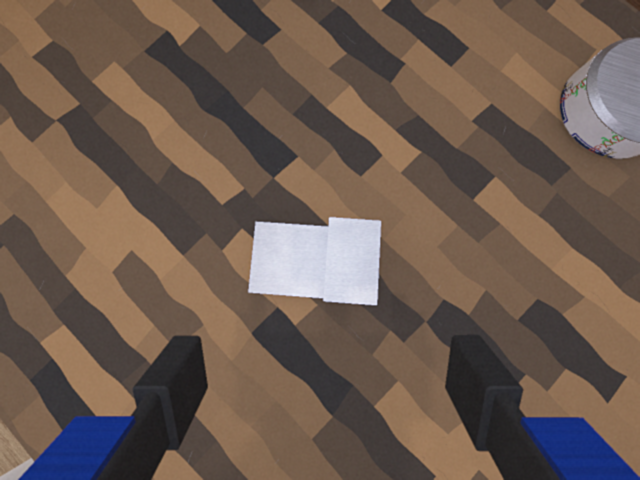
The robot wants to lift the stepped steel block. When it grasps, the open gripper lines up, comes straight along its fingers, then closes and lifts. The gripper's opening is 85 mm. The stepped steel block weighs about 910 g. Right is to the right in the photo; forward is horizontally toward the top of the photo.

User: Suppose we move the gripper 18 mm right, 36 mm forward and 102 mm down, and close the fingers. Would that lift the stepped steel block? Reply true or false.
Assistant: true

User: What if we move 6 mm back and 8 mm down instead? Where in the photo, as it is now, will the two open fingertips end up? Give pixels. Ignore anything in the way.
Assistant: [212, 374] and [440, 374]
